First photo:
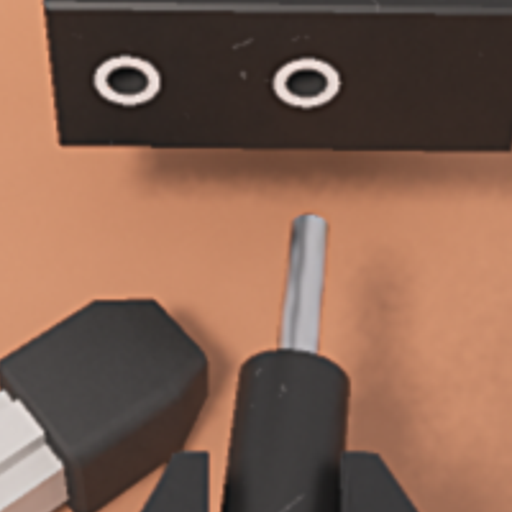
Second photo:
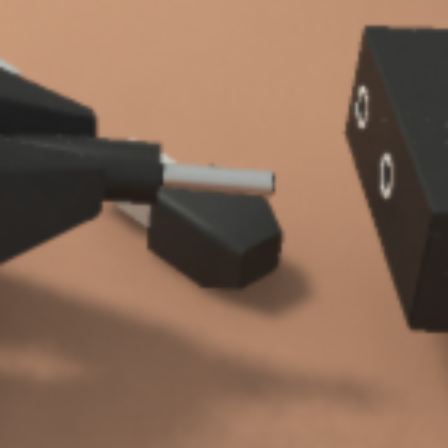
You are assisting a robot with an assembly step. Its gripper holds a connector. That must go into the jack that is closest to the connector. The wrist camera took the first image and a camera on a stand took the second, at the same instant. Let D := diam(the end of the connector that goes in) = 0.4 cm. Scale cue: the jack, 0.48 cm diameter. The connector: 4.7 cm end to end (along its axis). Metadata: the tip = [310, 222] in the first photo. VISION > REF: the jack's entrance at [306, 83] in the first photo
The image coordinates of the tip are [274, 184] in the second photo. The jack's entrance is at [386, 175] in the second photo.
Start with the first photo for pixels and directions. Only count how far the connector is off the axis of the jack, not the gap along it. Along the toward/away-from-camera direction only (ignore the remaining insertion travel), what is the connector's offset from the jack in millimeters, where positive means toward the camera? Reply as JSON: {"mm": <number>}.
{"mm": -2.6}

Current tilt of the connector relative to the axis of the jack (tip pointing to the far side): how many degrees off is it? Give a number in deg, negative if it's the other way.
-1

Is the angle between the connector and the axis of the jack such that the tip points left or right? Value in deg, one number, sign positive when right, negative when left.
7

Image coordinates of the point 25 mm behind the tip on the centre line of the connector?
[287, 451]

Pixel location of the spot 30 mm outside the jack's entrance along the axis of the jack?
[317, 315]

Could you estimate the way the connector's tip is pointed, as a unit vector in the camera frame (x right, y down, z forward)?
[0.13, -0.67, 0.73]

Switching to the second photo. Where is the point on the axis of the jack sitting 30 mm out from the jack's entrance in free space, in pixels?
[193, 167]

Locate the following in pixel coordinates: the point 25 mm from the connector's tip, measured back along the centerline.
[115, 170]

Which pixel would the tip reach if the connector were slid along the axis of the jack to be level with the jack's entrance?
[383, 189]

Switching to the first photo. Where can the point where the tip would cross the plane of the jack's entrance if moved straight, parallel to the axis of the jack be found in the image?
[305, 100]
